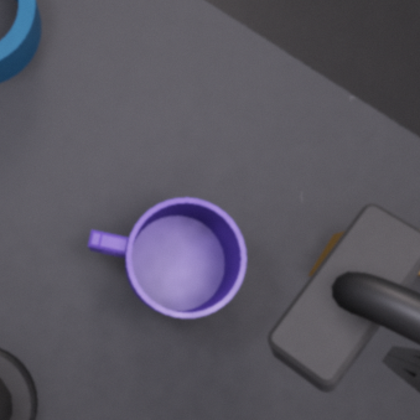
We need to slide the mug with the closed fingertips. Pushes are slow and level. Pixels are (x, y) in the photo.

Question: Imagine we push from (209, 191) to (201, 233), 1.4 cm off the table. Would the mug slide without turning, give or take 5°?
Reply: No.
